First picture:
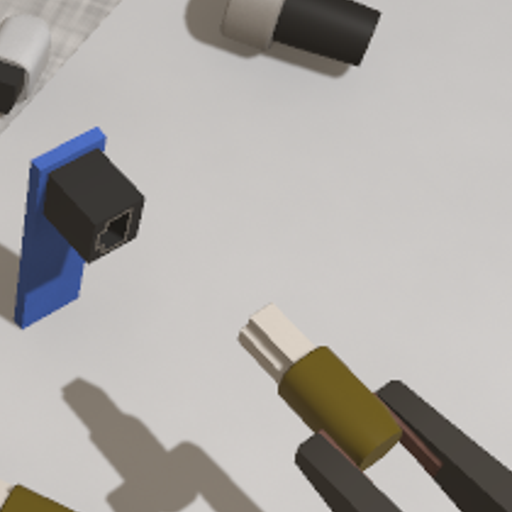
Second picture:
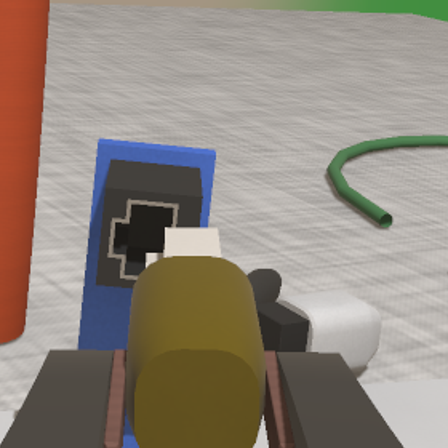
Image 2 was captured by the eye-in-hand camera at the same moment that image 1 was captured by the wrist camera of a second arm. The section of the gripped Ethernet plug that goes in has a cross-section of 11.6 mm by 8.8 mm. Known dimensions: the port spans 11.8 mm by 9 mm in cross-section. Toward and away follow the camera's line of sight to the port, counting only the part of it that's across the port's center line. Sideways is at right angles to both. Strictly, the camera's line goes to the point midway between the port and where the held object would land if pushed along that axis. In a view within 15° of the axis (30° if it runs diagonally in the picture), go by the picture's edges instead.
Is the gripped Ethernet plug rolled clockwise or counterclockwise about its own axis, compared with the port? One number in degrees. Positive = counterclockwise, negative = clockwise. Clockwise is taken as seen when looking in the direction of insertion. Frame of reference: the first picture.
5
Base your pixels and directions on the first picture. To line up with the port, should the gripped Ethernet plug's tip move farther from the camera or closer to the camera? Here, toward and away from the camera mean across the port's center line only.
farther
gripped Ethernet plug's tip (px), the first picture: [256, 322]
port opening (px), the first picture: [116, 231]
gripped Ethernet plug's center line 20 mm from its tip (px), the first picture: [316, 384]
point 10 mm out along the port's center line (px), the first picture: [141, 258]
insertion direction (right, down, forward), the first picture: [-0.57, -0.70, 0.43]
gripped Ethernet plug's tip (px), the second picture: [190, 272]
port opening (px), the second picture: [148, 241]
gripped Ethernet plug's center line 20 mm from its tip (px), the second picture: [193, 331]
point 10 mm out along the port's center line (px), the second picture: [147, 261]
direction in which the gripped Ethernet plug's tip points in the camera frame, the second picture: [-0.03, -0.15, 0.99]
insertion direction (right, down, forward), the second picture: [-0.03, -0.15, 0.99]
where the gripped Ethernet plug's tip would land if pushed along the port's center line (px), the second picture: [186, 182]
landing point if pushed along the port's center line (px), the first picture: [137, 197]
